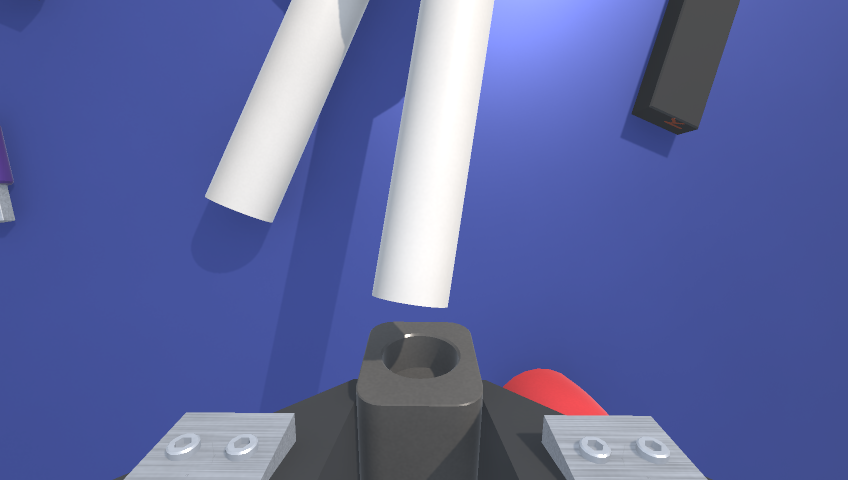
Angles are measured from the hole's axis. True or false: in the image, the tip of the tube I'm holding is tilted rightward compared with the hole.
False
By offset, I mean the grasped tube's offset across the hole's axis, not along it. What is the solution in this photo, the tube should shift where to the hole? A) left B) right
B
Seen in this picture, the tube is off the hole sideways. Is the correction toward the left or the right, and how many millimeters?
Toward the right, 2.5 mm
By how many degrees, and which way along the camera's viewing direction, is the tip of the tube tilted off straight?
20° toward the camera
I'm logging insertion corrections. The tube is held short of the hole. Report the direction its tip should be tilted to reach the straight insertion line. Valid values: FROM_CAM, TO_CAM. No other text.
FROM_CAM
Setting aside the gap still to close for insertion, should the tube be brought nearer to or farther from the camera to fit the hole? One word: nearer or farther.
farther
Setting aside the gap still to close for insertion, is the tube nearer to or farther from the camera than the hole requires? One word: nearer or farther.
nearer
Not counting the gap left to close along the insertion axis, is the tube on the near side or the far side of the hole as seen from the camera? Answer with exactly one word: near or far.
near
